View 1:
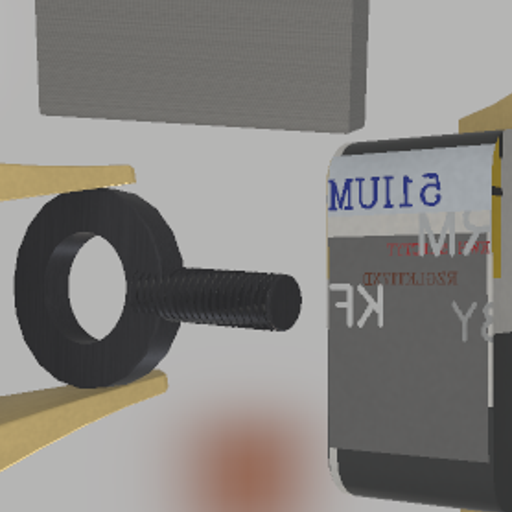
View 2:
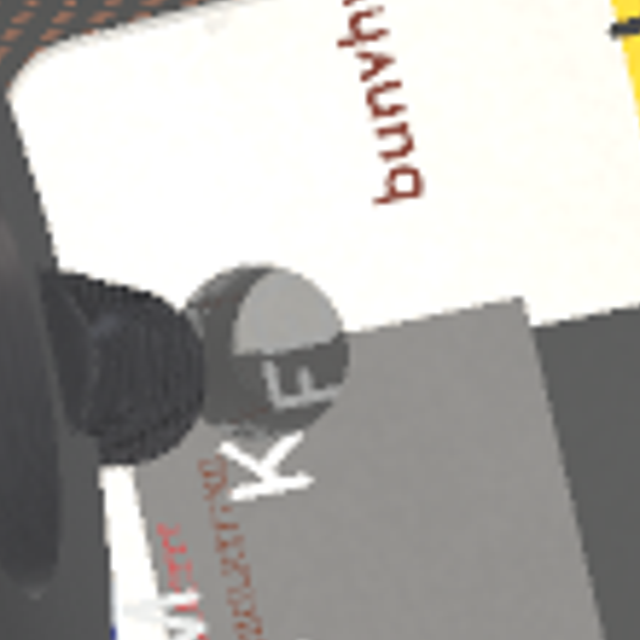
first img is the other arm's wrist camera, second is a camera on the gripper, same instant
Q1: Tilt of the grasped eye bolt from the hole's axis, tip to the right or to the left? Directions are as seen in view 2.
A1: Left
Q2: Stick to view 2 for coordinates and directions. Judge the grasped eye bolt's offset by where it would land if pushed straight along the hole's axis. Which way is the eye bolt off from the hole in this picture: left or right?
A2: left
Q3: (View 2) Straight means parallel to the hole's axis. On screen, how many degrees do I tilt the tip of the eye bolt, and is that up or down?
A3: 4°, up
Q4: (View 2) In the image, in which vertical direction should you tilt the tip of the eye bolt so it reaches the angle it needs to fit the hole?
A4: Up
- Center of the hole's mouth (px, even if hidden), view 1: (432, 308)
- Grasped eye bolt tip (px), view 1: (286, 303)
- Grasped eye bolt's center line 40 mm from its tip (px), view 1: (69, 285)
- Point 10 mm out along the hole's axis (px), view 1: (363, 307)
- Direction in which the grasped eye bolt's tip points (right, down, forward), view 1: [0.90, 0.06, -0.43]
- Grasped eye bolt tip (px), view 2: (120, 376)
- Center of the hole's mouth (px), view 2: (258, 352)
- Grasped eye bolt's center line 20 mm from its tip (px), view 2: (16, 367)
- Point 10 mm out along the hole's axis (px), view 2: (220, 362)
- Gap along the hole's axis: 23.5 mm
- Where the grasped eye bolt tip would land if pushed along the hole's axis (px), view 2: (224, 352)
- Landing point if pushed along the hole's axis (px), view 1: (439, 304)
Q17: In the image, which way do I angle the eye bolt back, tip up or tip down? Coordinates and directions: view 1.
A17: Tip up
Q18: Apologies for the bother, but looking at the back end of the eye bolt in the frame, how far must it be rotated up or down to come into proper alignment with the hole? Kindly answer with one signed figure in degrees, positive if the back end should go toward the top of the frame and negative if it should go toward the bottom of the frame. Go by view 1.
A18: -3°
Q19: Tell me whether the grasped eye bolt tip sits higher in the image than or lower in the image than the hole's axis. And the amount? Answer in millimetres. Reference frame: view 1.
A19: Higher, 0.4 mm
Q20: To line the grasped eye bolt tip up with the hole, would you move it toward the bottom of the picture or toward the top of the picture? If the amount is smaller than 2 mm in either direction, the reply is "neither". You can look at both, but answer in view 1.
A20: neither
